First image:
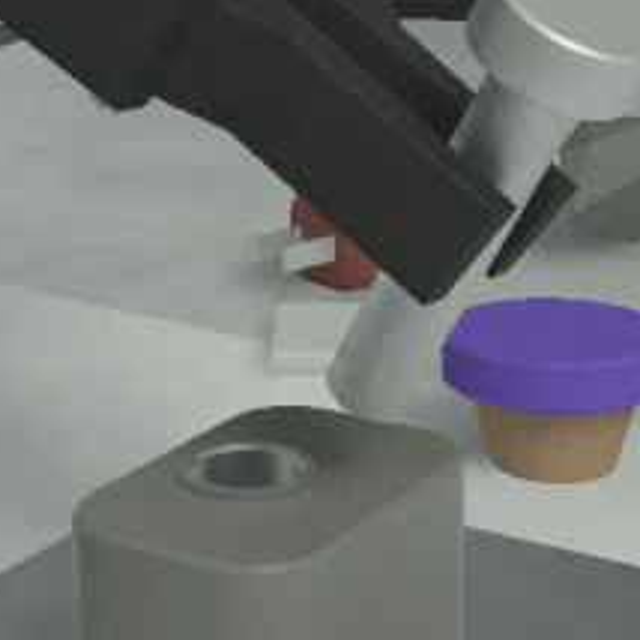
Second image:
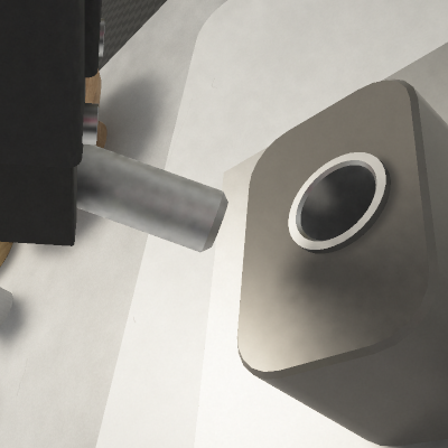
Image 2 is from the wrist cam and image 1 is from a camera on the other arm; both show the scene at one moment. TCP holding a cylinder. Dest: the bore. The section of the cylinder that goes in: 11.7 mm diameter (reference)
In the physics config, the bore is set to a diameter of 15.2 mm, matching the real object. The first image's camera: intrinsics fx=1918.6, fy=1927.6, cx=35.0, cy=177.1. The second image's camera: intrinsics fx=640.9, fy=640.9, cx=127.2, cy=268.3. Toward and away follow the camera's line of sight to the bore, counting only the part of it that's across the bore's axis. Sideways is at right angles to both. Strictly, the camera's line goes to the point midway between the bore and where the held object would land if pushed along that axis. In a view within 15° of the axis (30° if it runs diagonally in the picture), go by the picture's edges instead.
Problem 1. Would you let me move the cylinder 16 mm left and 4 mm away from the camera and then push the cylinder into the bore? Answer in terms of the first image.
No. Swing the cylinder's rear end 21° left and 26° away from the camera, pivoting on its tip. Then make that move, and slide it straight in.
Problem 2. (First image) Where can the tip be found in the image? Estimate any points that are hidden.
(361, 395)
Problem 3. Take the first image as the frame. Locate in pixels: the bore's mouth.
(245, 466)
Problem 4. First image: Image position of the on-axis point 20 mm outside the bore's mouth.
(242, 329)
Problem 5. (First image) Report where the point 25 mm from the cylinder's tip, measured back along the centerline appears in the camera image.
(434, 266)
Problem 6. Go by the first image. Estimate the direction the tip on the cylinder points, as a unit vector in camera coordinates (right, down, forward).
[-0.27, 0.73, 0.63]
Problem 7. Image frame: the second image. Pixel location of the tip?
(219, 224)
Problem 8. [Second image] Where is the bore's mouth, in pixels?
(334, 200)
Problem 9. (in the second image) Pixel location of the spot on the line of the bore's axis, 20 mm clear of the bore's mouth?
(259, 136)
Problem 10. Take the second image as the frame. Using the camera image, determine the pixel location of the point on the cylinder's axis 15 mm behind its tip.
(140, 196)
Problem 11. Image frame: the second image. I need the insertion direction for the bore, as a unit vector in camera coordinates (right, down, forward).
[0.75, 0.46, 0.48]
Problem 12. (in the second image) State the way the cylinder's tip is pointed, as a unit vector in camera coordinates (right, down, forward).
[0.94, 0.34, -0.05]
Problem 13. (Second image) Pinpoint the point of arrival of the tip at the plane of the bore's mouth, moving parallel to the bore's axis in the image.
(262, 255)
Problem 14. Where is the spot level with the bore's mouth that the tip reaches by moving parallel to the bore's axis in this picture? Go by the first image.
(362, 476)
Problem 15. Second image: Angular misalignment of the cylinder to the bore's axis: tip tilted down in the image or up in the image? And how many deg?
18° up
